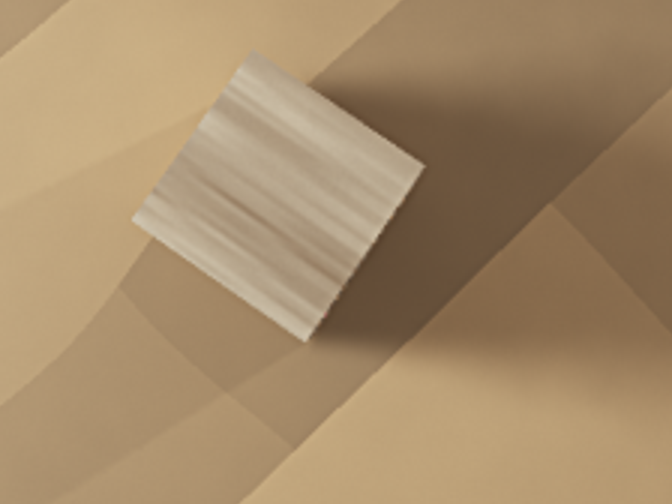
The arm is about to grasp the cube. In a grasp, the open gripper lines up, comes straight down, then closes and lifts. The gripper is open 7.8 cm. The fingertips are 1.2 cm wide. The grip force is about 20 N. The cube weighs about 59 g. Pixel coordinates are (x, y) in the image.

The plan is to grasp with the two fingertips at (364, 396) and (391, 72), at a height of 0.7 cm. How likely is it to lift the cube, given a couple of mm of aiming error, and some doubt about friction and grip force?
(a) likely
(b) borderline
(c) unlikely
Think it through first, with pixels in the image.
Way in: clear.
The fingers overlap it by 4.0 cm from their tips.
They meet a corner or a slope.
That's too steep for friction to hold.
Answer: c
